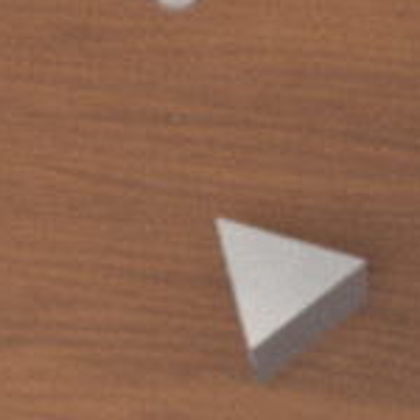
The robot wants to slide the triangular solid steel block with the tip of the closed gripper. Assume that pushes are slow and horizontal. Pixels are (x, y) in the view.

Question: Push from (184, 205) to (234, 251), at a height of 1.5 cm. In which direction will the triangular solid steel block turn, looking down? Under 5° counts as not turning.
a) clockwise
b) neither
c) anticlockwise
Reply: b
